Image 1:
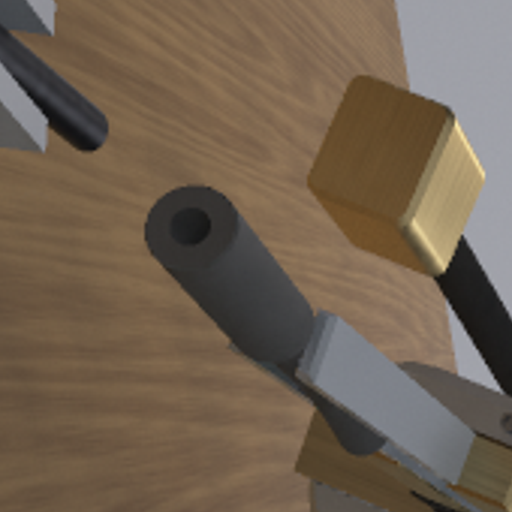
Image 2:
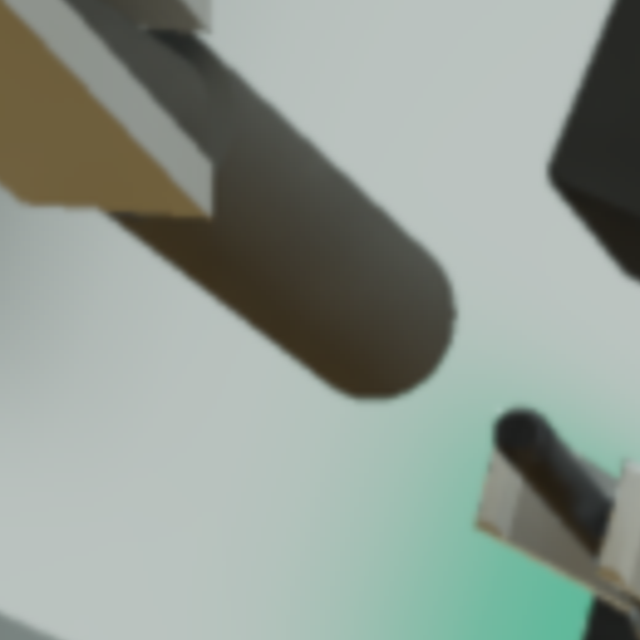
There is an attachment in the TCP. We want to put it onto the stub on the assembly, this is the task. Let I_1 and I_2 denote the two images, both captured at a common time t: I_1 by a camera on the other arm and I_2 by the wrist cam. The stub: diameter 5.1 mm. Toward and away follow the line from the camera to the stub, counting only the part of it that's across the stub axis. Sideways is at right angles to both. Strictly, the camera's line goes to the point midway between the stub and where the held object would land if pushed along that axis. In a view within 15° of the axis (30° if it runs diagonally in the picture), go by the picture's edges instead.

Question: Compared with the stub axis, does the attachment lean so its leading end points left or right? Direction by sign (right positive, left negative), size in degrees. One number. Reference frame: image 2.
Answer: +8

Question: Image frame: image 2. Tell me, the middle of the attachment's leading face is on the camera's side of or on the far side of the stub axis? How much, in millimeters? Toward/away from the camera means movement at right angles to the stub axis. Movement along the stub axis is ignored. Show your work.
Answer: Leading end at (380, 321), stub at (517, 429)
Gap along the axis ≈ 19.9 mm
Pushed straight on, it lands at (514, 473)
Its miss has a component of 33.9 px towards the camera
Scale that way ≈ 12.44 px/mm
Offset = 33.9 / 12.44 = 2.7 mm
Answer: camera's side, 2.7 mm

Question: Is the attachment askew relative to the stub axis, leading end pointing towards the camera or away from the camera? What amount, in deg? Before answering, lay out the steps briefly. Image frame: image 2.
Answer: If it were straight, the attachment would be seen about 39° from end-on
It's seen about 47° from end-on
Its tail end leans 47 - 39 = 8° away from the camera, so its leading end points towards the camera
Answer: towards, 8 deg
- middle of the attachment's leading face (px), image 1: (190, 226)
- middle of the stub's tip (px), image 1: (93, 134)
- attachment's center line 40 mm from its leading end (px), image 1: (342, 407)
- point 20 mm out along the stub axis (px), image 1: (217, 235)
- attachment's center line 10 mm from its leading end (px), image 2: (266, 224)
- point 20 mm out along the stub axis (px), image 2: (382, 269)
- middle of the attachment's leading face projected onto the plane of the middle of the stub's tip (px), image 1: (63, 123)
